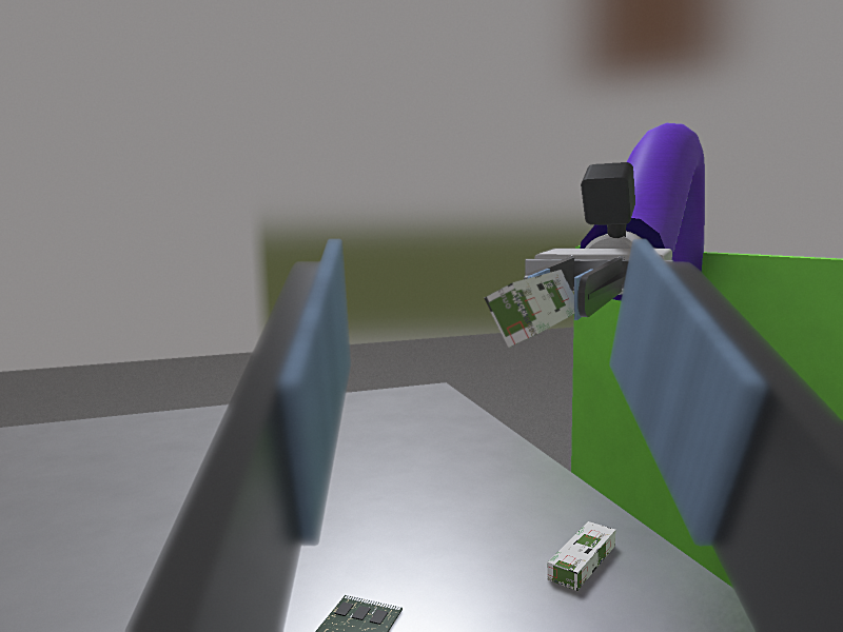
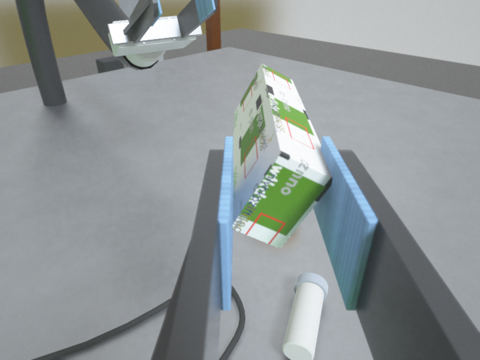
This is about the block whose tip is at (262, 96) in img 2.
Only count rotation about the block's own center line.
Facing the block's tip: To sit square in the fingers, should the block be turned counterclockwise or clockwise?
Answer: Clockwise
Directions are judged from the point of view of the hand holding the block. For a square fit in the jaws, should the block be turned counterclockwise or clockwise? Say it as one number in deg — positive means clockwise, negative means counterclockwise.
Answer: -28
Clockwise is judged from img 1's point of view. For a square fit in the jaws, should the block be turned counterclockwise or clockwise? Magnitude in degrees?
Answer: 28° clockwise
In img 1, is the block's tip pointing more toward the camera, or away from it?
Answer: Toward
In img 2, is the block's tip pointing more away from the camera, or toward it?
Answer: Away
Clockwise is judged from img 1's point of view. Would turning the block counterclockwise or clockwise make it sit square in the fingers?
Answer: Clockwise
